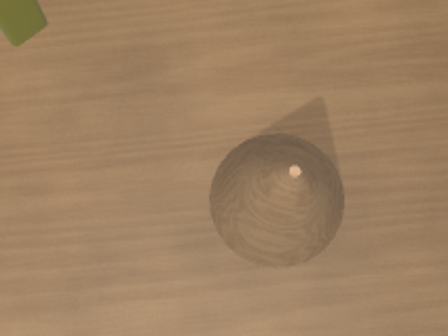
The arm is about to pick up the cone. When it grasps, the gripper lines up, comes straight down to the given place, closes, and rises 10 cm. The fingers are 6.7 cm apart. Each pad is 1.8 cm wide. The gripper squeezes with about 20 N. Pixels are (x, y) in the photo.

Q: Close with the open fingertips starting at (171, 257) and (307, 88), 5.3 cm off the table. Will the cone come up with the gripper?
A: No.
